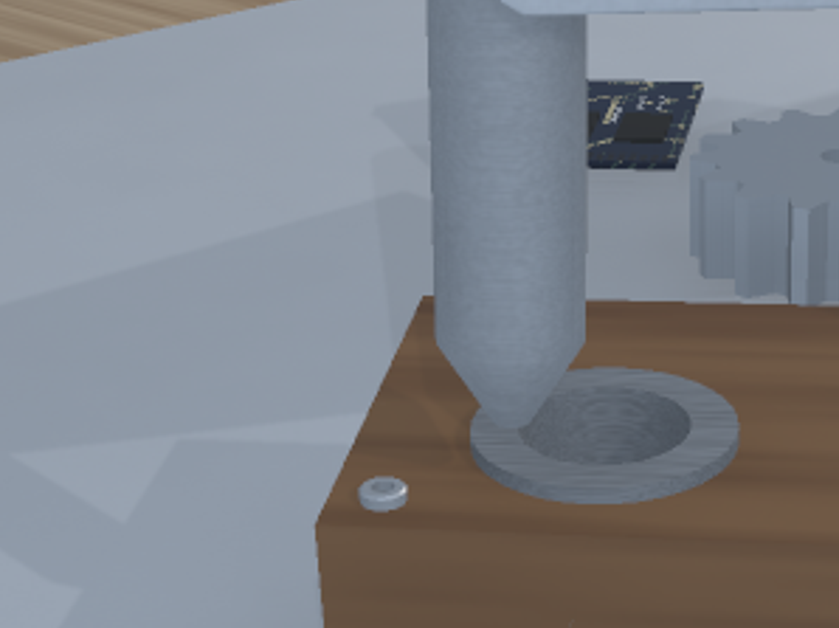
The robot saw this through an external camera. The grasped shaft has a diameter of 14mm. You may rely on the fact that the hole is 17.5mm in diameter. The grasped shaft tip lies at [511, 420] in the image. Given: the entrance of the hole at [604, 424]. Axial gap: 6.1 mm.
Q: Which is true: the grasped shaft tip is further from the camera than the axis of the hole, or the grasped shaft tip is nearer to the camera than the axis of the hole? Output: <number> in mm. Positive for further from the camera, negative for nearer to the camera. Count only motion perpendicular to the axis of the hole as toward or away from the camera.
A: -10.6
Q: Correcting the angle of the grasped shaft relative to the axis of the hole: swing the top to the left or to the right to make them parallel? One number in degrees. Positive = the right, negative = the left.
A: -2
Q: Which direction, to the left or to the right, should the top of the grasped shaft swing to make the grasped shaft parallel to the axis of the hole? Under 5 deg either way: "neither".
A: neither
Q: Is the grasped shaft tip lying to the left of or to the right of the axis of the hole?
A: left
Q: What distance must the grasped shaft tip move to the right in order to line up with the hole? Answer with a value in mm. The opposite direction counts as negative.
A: 9.0
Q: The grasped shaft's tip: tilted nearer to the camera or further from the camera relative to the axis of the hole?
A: nearer
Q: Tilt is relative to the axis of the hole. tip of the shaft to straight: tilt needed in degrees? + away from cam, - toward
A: +3°
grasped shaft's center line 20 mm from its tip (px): [509, 219]
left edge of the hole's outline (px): [517, 427]
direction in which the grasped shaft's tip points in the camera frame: [0.00, 0.91, 0.40]
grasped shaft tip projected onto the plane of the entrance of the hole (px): [514, 477]
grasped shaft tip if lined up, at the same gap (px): [603, 369]
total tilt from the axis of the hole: 3 deg
